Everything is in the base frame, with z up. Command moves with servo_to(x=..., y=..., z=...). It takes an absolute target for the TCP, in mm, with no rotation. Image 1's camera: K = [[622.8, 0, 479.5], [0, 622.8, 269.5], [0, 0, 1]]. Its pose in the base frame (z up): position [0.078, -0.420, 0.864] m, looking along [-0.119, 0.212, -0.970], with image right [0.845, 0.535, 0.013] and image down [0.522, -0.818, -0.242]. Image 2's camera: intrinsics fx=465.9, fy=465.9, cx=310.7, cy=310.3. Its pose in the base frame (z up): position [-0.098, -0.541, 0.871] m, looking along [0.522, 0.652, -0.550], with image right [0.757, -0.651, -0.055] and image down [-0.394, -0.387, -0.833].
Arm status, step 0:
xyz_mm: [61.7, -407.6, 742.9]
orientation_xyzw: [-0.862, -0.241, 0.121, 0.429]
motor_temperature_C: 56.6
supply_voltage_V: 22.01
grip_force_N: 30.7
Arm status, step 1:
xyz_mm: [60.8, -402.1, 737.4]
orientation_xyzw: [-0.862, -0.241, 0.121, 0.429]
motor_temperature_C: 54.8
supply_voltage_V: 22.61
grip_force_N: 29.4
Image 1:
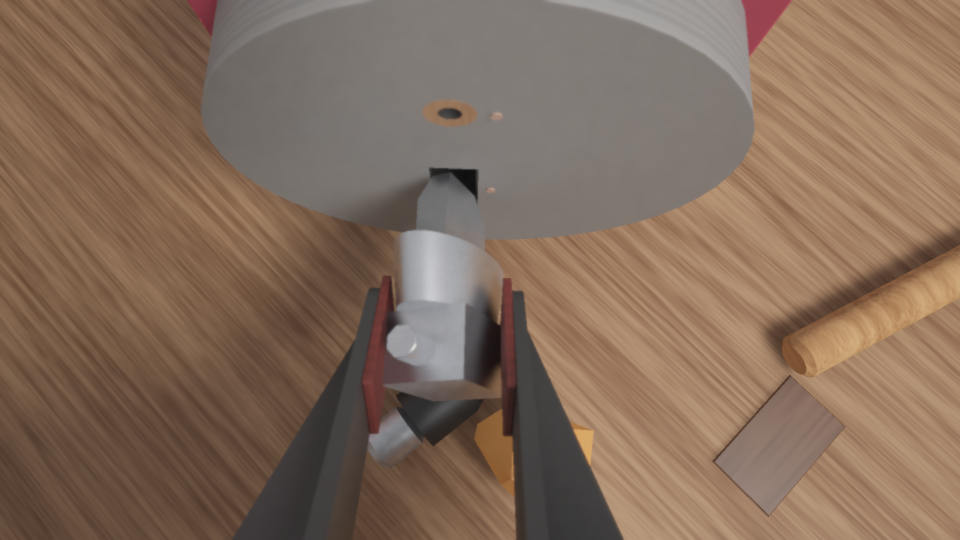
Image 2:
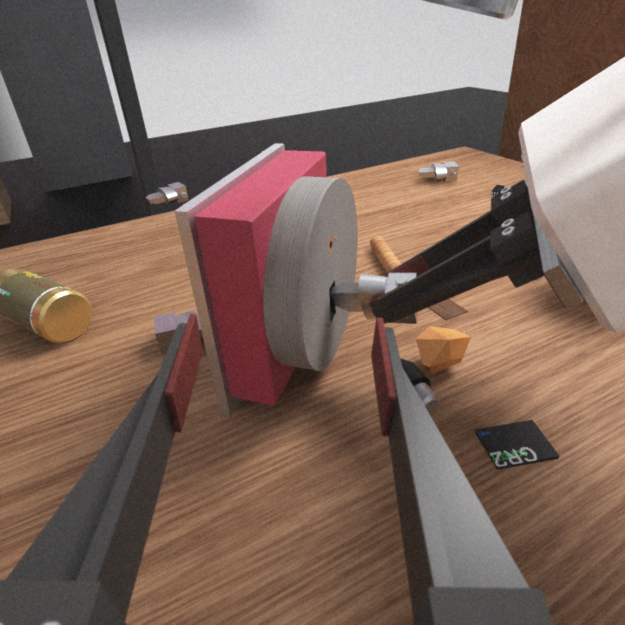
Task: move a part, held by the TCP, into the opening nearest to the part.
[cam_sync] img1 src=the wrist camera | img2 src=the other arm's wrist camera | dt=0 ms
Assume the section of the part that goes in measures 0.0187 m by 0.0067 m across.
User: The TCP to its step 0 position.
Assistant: servo_to(x=61.7, y=-407.6, z=742.9)
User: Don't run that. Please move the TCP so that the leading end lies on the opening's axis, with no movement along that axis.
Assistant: servo_to(x=60.9, y=-402.1, z=734.2)
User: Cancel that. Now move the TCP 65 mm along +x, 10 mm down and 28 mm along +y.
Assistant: servo_to(x=125.8, y=-374.1, z=727.4)
